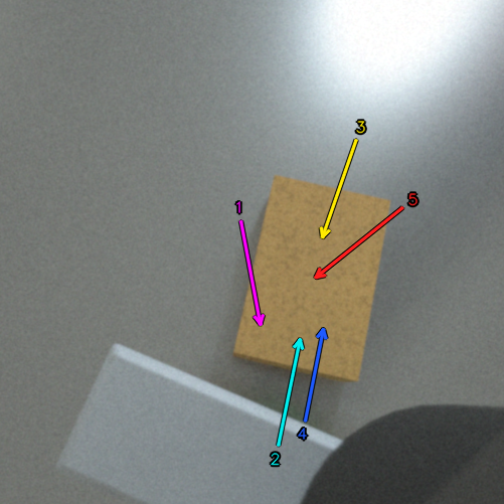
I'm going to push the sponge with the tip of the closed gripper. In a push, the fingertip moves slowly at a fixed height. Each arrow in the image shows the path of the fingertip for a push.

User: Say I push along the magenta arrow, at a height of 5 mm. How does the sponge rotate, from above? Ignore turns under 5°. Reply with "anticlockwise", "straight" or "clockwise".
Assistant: anticlockwise
